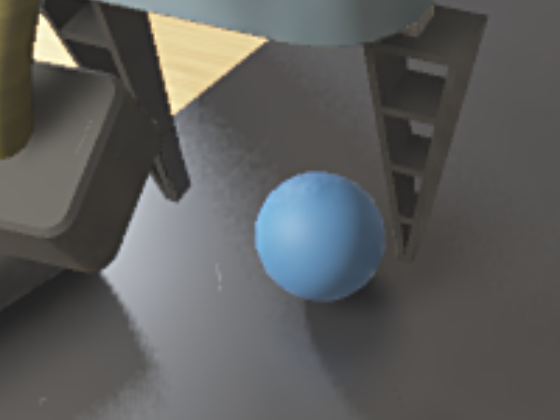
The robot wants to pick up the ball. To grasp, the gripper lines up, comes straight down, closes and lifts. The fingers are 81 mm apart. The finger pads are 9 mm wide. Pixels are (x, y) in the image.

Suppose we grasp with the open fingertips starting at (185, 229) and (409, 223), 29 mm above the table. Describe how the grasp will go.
It's held firmly, and lifts cleanly.
